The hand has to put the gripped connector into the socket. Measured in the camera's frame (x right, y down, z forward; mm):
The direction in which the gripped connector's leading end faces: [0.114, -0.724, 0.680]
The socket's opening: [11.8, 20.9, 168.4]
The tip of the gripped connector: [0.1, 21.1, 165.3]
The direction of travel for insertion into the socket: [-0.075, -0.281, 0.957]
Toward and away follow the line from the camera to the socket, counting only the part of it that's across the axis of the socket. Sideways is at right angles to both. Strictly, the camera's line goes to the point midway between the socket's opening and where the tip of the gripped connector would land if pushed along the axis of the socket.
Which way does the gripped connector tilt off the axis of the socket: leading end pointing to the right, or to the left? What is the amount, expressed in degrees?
Right, 17°
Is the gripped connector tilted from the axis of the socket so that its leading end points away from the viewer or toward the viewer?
Toward
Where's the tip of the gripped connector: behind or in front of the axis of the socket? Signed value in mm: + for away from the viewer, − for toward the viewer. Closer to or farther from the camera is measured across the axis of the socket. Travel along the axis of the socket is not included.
-4
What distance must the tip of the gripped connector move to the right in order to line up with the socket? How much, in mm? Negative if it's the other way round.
11
